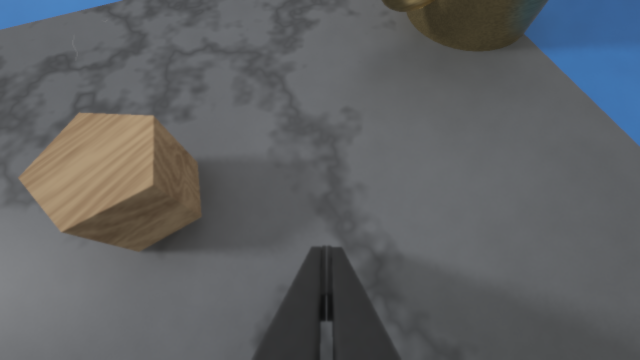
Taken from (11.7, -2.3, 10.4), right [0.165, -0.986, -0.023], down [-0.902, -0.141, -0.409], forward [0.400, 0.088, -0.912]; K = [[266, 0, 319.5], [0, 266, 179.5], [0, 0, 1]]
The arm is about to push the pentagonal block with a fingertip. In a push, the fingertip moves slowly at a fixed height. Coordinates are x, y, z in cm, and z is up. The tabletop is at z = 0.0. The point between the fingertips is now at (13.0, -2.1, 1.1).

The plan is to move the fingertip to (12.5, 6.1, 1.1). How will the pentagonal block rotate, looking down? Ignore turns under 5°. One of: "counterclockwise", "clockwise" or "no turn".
clockwise

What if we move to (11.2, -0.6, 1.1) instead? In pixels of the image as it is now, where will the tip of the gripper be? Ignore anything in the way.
(272, 305)

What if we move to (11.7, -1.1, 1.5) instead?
(289, 291)

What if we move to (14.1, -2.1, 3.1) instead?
(333, 205)

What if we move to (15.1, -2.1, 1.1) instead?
(335, 196)
